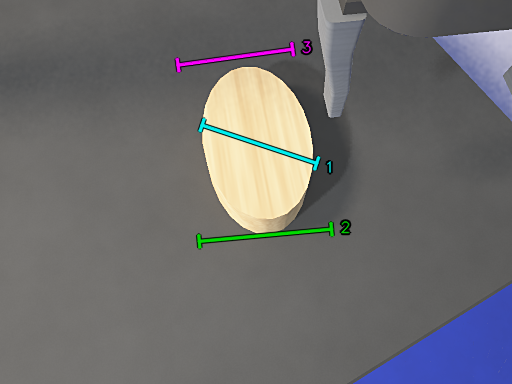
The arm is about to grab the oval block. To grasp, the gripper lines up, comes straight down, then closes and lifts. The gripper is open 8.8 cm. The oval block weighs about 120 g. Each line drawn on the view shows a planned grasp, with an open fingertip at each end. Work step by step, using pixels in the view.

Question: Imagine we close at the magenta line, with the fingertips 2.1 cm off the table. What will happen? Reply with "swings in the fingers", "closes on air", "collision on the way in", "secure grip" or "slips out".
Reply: Open fingertips: [178, 65] and [292, 49]
Way in: clear.
Between the pads: nothing. They close 1.1 cm to the side of it.
Answer: closes on air
